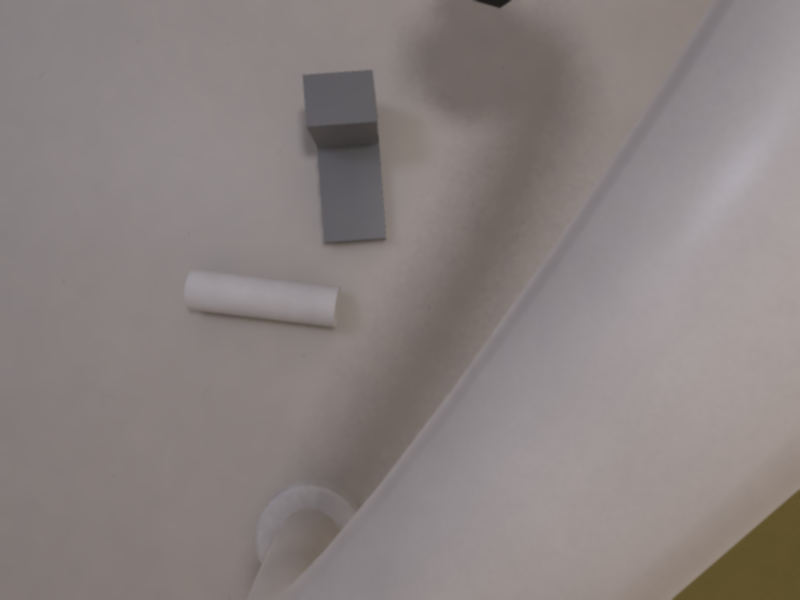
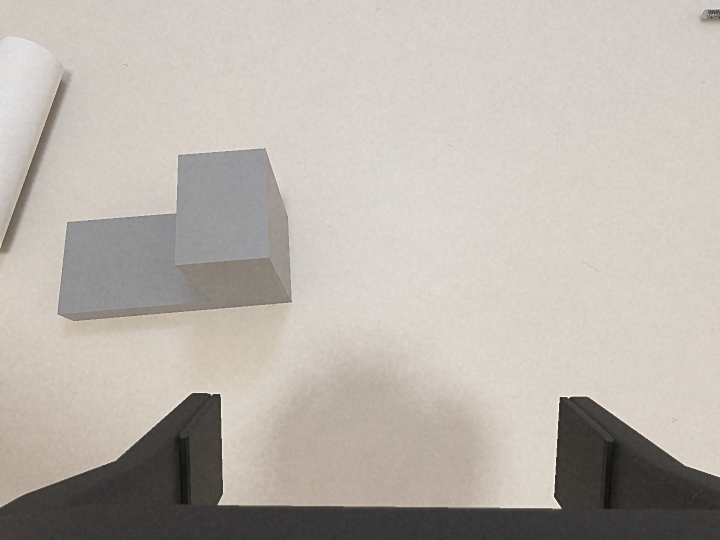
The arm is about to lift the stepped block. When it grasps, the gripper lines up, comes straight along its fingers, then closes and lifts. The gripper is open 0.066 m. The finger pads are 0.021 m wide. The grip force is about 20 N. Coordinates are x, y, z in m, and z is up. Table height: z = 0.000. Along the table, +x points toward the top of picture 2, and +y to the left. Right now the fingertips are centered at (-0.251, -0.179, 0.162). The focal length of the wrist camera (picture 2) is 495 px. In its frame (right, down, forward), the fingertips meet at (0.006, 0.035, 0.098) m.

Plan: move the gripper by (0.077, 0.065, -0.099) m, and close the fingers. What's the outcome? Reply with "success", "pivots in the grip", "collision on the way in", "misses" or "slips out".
success

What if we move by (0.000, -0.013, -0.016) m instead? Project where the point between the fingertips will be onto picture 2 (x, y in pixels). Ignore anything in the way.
(440, 444)

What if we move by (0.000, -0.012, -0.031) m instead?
(429, 443)

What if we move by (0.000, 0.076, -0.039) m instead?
(100, 443)
